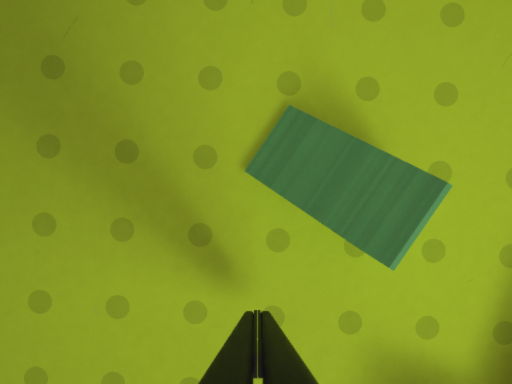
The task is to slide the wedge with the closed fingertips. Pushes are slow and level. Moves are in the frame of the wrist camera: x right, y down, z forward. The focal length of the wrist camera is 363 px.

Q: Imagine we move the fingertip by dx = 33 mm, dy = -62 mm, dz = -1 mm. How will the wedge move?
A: It slides, and turns clockwise by about 30° (seen from above).

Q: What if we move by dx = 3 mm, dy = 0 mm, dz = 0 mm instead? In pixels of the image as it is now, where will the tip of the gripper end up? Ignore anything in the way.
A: (264, 318)
